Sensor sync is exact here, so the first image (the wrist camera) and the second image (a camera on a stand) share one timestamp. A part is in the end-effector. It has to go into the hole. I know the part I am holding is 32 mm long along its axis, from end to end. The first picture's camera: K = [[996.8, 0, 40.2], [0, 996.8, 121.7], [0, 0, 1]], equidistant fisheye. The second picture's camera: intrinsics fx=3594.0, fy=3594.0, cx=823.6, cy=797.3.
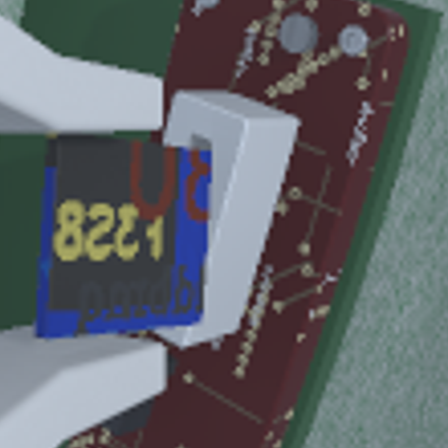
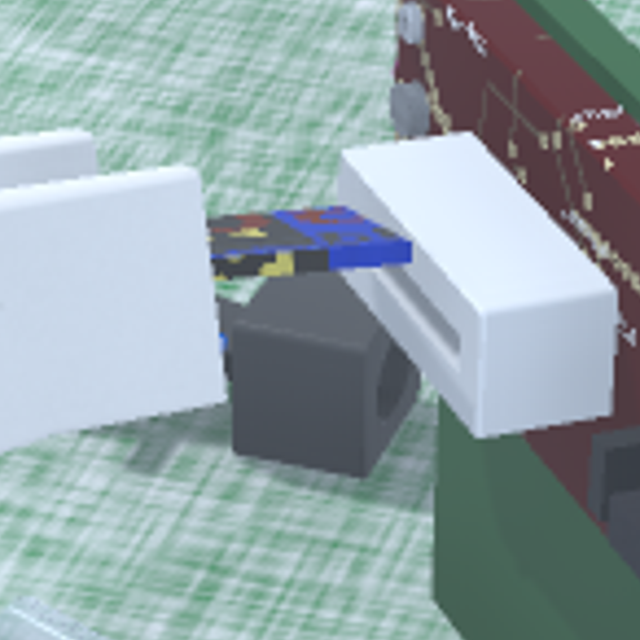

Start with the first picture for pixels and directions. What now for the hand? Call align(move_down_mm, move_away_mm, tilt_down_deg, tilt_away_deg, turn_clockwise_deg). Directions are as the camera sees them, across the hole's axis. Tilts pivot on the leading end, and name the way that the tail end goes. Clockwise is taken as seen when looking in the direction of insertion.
align(-2.7, 5.7, 6, 4, 19)
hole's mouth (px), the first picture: (179, 221)
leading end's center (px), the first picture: (202, 237)
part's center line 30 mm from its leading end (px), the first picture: (58, 235)
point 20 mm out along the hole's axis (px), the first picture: (85, 234)
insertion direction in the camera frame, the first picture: [0.71, -0.01, 0.70]
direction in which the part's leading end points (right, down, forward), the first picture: [0.68, 0.10, 0.73]
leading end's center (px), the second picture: (378, 233)
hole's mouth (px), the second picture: (405, 291)
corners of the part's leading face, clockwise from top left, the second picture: (345, 205), (411, 240), (413, 263), (346, 227)
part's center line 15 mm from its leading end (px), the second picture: (222, 246)
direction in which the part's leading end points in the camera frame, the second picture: [0.93, -0.14, 0.35]
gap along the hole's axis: 2.8 mm
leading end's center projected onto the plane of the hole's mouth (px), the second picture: (405, 229)
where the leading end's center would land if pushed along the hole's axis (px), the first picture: (213, 235)
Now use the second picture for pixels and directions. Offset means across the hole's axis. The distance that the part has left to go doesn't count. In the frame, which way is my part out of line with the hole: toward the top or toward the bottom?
top
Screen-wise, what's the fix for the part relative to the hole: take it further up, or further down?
Take it further down on the screen.
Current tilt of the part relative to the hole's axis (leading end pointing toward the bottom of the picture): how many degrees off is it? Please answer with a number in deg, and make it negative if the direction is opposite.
3.6
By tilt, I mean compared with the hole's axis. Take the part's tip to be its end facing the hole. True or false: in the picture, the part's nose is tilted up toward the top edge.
False
